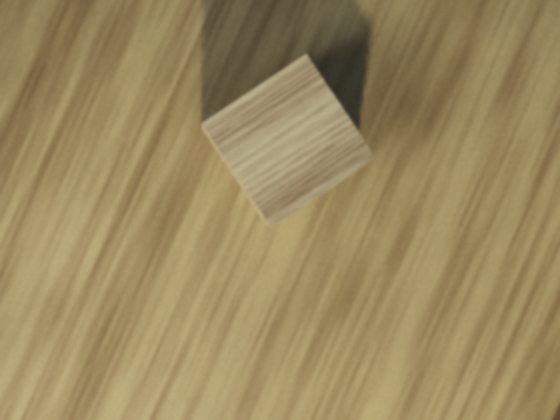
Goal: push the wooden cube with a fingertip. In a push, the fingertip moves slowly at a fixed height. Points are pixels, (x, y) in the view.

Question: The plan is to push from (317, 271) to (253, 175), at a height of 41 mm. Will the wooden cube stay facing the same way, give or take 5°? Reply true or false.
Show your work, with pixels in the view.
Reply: In the view, it goes mostly up.
The center of mass is at (283, 142).
The push's line passes left of the center of mass.
Pushing up, left of the center of mass, turns it clockwise.
Answer: false
